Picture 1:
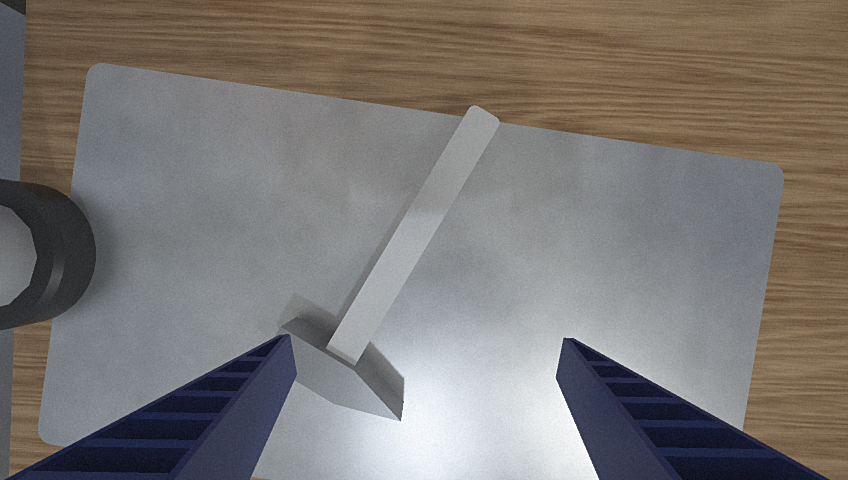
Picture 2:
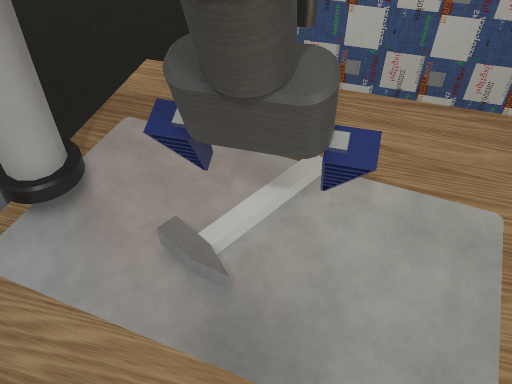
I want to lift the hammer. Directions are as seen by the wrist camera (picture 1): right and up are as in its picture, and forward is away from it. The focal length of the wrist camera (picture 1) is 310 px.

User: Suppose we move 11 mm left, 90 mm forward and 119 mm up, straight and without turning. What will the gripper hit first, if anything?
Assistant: The hammer

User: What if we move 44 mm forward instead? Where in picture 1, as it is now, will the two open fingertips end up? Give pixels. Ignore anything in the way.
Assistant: (331, 321) and (519, 323)

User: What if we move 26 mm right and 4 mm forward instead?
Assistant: (369, 350) and (624, 353)
